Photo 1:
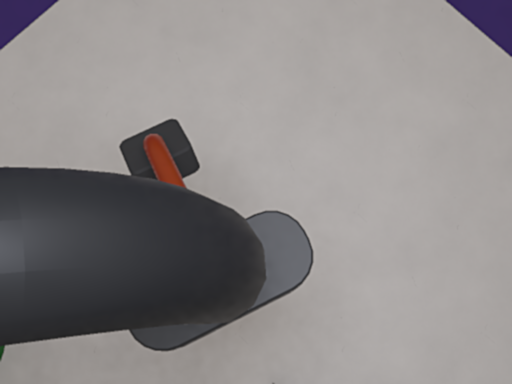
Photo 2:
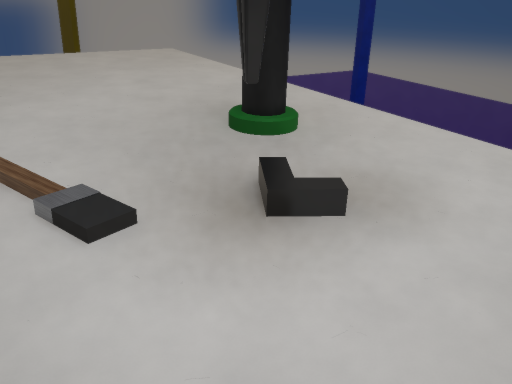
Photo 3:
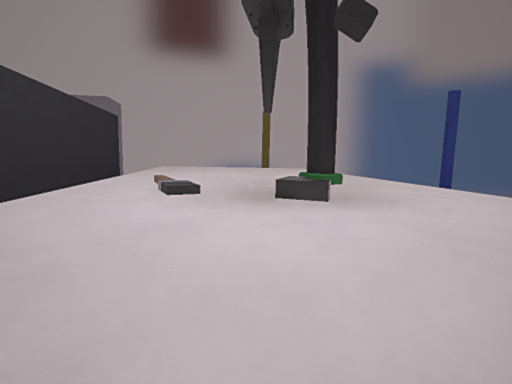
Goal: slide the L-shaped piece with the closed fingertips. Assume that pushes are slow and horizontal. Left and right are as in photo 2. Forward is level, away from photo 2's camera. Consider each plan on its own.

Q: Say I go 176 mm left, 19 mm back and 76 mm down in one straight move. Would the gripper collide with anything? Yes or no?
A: No

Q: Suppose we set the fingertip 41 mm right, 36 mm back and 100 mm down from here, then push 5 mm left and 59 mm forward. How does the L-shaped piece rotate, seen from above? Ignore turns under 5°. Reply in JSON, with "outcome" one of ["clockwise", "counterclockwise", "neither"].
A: {"outcome": "neither"}

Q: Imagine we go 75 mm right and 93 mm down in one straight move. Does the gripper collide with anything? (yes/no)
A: yes

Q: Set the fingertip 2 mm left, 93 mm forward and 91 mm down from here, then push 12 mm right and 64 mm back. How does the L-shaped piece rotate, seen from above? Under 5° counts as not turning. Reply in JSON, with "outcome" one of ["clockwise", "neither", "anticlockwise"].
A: {"outcome": "neither"}

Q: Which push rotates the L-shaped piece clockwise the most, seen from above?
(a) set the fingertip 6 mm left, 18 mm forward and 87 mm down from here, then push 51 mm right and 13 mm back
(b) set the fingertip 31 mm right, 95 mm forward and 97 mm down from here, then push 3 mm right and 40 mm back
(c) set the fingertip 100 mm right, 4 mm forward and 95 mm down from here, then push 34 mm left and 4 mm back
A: (c)

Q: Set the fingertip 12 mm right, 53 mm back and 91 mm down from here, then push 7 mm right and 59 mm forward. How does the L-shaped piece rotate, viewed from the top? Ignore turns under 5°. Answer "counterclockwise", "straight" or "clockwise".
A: clockwise

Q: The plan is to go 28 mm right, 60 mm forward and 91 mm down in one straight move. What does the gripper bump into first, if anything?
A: The L-shaped piece

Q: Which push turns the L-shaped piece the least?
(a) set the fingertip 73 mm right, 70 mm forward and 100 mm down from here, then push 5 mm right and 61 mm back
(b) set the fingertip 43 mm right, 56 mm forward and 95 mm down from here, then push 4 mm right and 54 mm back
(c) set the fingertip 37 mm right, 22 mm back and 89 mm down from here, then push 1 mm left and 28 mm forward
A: (c)

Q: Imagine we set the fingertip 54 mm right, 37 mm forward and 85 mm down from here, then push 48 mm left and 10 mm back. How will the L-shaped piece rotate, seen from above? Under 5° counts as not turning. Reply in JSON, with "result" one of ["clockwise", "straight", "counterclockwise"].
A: {"result": "counterclockwise"}

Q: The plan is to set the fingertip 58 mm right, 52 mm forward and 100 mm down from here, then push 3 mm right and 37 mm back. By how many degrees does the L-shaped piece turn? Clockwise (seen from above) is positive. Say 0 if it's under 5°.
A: 20
